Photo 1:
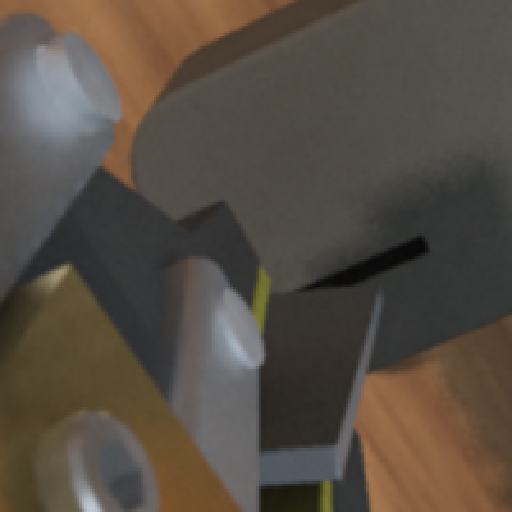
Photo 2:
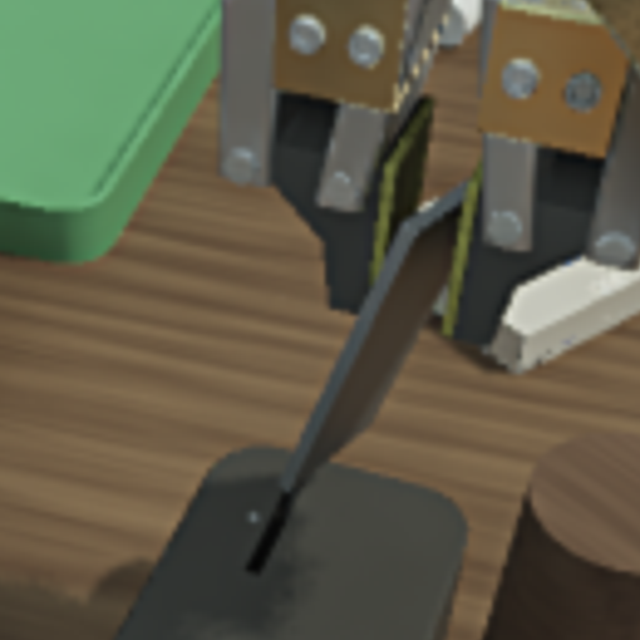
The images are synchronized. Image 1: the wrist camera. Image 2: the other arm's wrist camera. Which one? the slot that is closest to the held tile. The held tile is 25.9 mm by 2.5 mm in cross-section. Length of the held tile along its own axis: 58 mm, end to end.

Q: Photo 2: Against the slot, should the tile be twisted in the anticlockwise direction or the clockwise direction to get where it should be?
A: anticlockwise
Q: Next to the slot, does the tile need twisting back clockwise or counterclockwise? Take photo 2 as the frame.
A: counterclockwise
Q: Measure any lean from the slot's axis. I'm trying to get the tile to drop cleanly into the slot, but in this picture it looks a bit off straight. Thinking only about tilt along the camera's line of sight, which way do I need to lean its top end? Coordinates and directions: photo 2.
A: Away from the camera
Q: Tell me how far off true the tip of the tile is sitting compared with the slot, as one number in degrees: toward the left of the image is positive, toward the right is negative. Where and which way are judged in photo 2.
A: 15°
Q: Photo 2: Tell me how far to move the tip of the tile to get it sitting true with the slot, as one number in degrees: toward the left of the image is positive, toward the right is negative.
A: -15°
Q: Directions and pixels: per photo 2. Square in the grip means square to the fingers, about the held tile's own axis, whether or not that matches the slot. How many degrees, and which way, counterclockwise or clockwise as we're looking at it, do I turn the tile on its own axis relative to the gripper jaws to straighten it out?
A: 18 degrees counterclockwise
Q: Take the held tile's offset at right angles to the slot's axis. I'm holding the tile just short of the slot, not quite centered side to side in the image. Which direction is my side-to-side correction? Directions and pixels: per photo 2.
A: Leftward.
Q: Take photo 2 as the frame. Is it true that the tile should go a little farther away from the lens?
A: No
